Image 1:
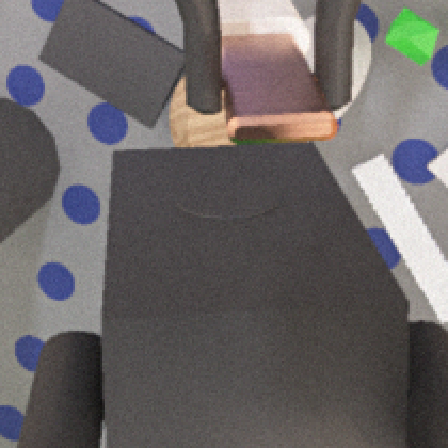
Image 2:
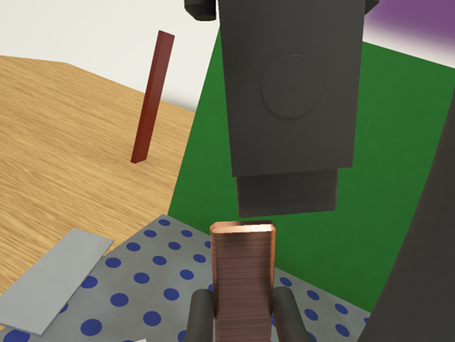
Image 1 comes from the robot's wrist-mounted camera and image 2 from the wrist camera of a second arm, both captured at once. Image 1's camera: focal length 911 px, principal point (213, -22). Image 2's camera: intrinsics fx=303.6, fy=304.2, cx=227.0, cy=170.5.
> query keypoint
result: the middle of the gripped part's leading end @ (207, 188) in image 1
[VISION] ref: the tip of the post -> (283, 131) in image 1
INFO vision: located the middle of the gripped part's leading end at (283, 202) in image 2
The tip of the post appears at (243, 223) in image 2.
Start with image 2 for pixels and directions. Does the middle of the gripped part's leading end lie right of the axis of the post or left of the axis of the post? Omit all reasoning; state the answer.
Right
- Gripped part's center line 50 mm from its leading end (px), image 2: (280, 16)
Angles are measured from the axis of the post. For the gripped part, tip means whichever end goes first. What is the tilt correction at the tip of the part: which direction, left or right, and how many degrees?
Left, 4°
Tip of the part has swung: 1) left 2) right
2
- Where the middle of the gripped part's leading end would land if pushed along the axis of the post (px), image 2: (283, 206)
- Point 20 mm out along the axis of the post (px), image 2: (243, 153)
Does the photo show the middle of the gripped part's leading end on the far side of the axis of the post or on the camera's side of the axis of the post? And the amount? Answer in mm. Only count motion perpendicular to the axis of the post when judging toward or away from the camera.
Far side, 11 mm
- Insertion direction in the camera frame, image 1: [-0.02, -0.15, 0.99]
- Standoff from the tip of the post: 1 mm
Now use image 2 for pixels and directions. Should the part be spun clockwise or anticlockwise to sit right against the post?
anticlockwise
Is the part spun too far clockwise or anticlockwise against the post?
clockwise
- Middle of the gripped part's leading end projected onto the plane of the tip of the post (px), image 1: (207, 185)
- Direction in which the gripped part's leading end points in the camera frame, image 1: [-0.09, -0.15, 0.99]
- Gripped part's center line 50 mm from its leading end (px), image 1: (243, 358)
